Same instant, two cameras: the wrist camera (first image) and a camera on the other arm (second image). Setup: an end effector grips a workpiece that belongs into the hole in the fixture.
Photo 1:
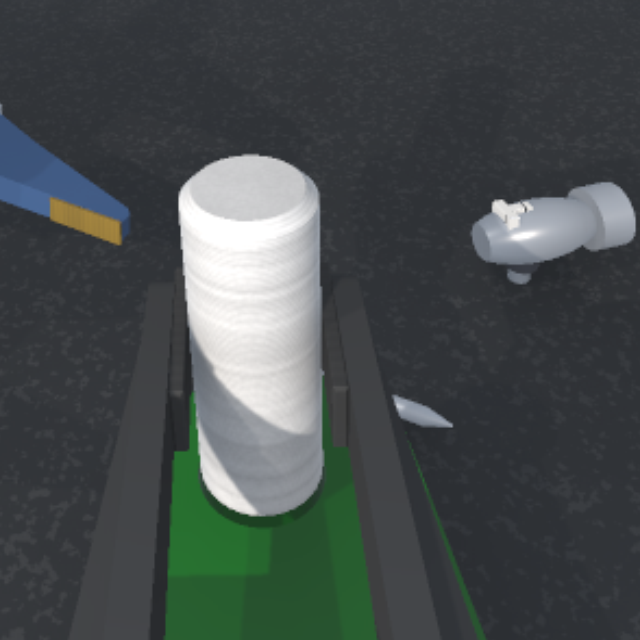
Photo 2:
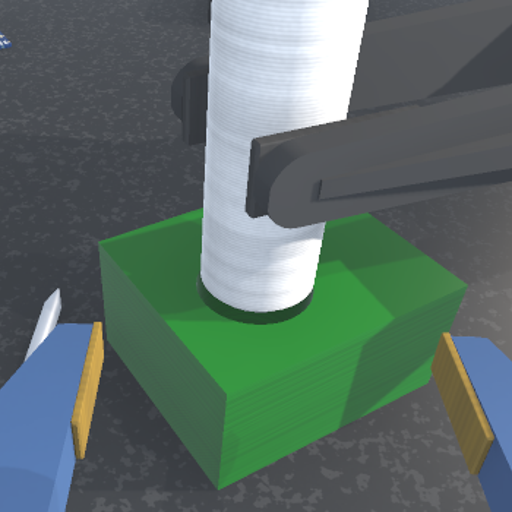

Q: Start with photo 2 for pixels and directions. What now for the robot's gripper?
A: It's lined up and straight, so slide it straight in.
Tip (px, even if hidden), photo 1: [261, 469]
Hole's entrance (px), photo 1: [261, 470]
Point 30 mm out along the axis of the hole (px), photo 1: [254, 340]
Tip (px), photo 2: [256, 281]
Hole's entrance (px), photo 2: [254, 284]
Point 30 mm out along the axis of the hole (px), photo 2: [271, 140]
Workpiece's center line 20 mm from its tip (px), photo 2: [266, 190]
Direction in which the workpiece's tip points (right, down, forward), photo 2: [-0.01, 0.71, 0.71]
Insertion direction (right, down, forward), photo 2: [-0.01, 0.70, 0.71]
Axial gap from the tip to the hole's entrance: 1 mm
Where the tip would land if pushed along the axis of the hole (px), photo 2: [255, 284]
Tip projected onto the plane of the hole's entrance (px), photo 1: [261, 472]

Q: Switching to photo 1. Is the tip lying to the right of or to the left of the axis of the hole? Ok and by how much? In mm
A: 0 mm
